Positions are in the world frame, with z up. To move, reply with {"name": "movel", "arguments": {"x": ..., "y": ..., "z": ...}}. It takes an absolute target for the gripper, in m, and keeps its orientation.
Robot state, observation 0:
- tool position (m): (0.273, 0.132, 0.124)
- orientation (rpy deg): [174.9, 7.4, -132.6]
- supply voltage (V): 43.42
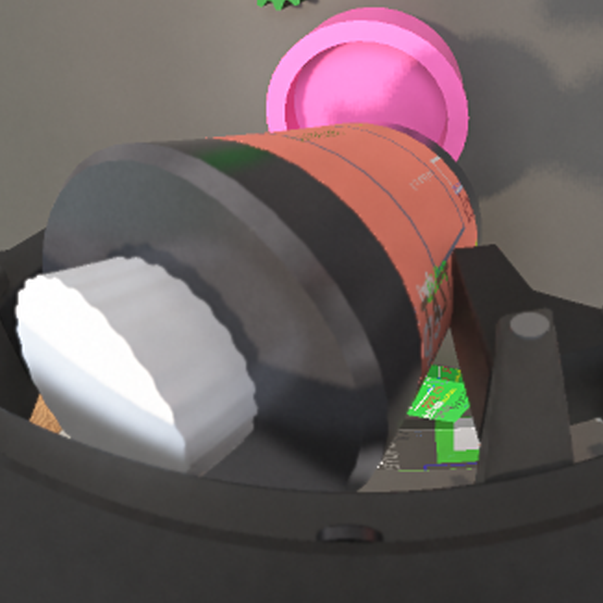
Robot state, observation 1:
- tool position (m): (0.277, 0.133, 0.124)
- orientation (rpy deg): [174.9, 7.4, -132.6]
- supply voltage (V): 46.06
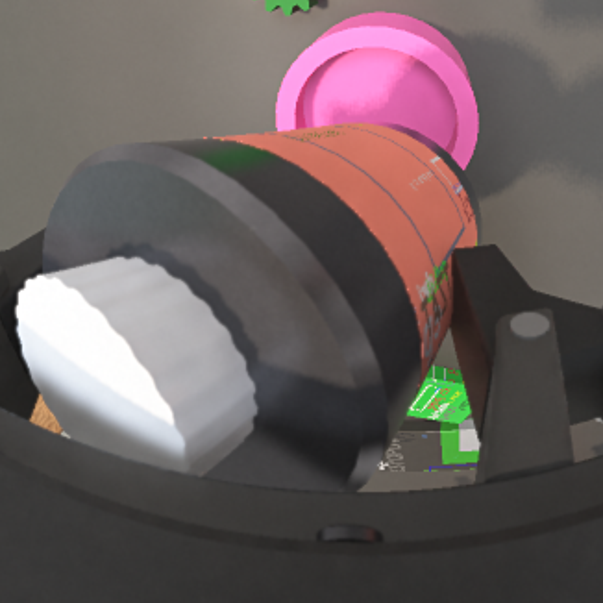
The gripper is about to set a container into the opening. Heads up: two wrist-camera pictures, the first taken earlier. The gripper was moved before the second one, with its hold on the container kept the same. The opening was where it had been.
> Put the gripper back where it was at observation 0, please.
{"name": "movel", "arguments": {"x": 0.273, "y": 0.132, "z": 0.124}}
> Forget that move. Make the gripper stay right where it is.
{"name": "movel", "arguments": {"x": 0.277, "y": 0.133, "z": 0.124}}
